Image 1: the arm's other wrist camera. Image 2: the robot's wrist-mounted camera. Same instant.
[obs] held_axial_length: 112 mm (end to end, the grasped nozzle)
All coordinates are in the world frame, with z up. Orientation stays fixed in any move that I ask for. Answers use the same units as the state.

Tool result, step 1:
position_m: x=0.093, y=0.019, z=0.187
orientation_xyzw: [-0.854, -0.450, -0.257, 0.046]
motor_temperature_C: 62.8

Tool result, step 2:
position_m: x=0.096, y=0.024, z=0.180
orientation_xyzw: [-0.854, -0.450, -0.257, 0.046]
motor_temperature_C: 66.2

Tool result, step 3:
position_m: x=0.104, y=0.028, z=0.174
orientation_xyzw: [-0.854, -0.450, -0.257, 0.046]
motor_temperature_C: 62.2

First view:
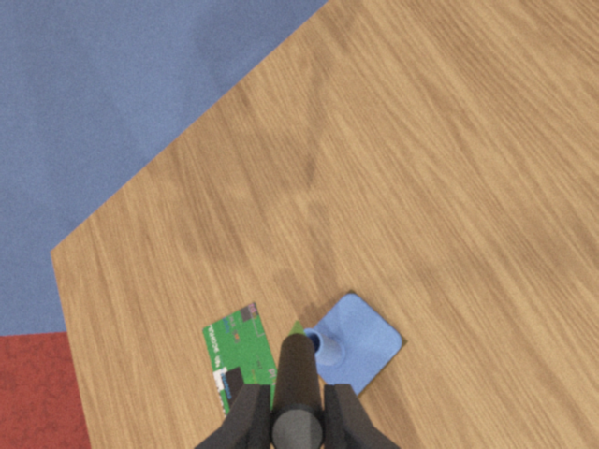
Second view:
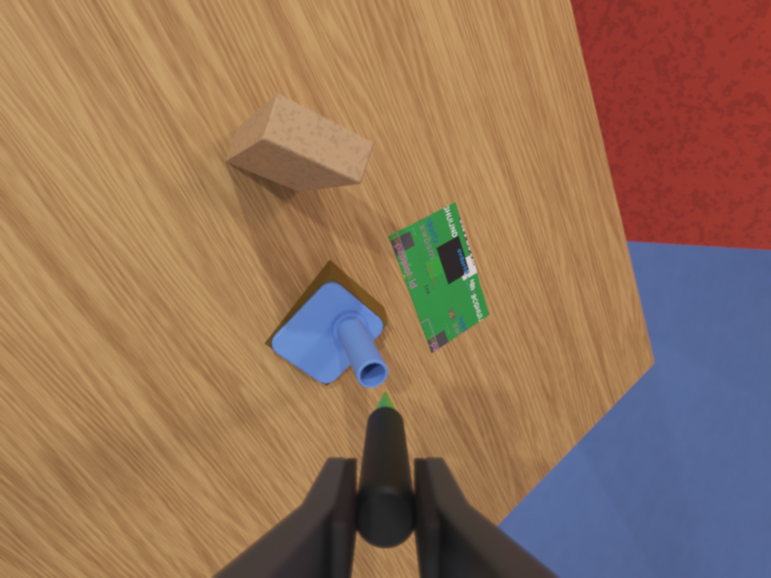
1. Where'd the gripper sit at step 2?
x=0.096, y=0.024, z=0.180

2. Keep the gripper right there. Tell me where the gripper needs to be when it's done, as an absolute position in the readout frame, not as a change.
x=0.104, y=0.028, z=0.174
